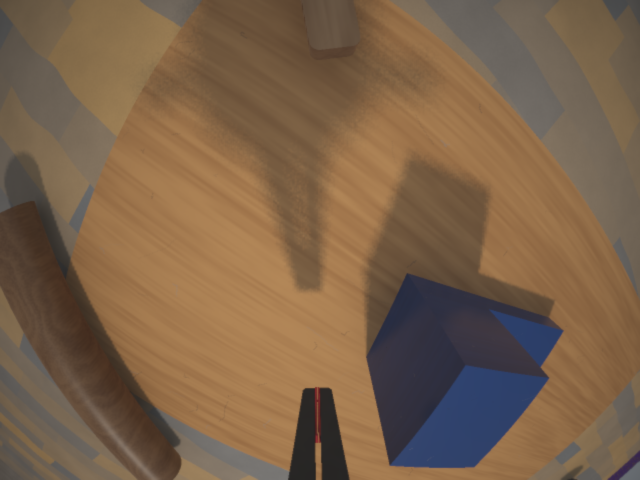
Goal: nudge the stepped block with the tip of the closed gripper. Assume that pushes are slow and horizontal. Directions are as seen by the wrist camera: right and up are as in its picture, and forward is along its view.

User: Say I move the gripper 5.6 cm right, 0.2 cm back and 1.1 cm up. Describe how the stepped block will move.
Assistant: It slides, and turns clockwise by about 10° (seen from above).
